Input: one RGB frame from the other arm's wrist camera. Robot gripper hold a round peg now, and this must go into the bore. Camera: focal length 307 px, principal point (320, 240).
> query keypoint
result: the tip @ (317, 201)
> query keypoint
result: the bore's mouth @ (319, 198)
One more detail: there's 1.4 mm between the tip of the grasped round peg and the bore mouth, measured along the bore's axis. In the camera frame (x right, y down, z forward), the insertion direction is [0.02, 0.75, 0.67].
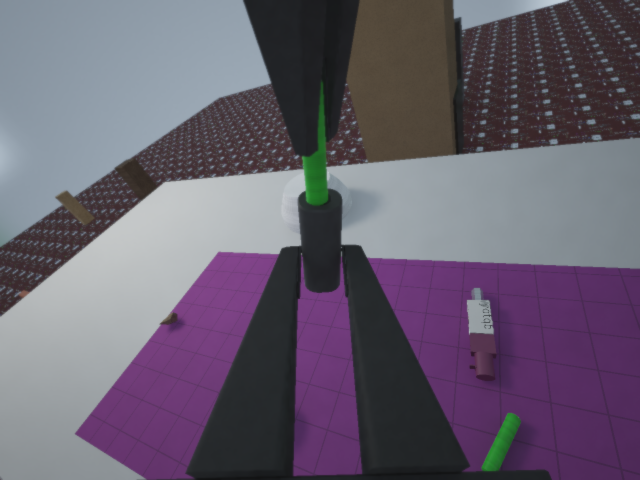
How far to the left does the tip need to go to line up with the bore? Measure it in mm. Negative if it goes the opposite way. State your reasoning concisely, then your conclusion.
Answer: Tip at (317, 201), bore at (319, 198)
Gap along the axis ≈ 1.4 mm
Pushed straight in, it lands at (317, 204)
Its miss has a component of 2.4 px to the left
Scale that way ≈ 2.44 px/mm
Offset = 2.4 / 2.44 = 1.0 mm
So: -1.0
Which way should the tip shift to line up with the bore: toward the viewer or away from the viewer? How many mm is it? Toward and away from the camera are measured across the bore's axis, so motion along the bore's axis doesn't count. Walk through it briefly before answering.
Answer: Tip at (317, 201), bore at (319, 198)
Gap along the axis ≈ 1.4 mm
Pushed straight in, it lands at (317, 204)
Its miss has a component of 5.4 px toward the viewer
Scale that way ≈ 1.4 px/mm
Offset = 5.4 / 1.4 = 3.9 mm
So: 3.9 mm away
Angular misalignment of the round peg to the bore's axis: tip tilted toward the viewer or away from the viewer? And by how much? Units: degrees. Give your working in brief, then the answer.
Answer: Tip at (317, 201)
10 mm back along its center line: (315, 178)
If it were straight, that would be at (316, 179)
The difference has a component of 1.4 px away from the viewer
At about 1.36 px/mm, that's 1.4 / 1.36 = 1.0 mm
Its rear end leans asin(1.0 / 10) = 6° that way, so its tip points toward the viewer
So: 6 degrees toward
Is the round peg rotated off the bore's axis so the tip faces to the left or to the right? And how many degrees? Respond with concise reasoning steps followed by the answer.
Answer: Tip at (317, 201)
10 mm back along its center line: (315, 178)
If it were straight, that would be at (316, 179)
The difference has a component of 0.8 px to the left
At about 2.62 px/mm, that's 0.8 / 2.62 = 0.3 mm
Its rear end leans asin(0.3 / 10) = 2° that way, so its tip points to the right
So: 2 degrees right
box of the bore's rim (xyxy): [307, 192, 331, 205]
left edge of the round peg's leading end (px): (309, 201)
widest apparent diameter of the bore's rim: 24 px
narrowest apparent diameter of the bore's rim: 13 px
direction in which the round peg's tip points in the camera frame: [0.06, 0.81, 0.59]
